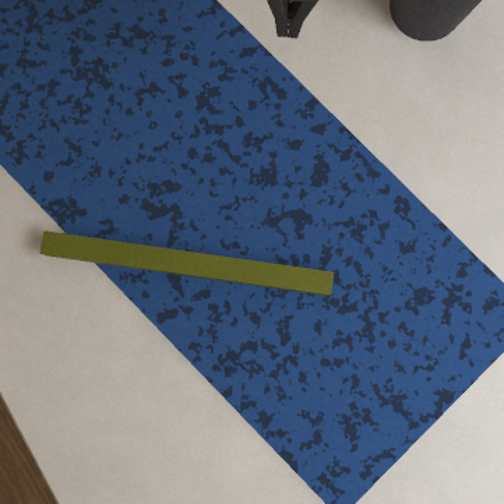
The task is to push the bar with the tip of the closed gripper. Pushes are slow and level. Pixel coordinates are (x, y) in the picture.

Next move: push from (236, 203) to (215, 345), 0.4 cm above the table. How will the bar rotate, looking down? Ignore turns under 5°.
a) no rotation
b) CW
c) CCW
b

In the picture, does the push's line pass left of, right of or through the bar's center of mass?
Right of it

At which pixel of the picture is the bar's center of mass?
(187, 263)
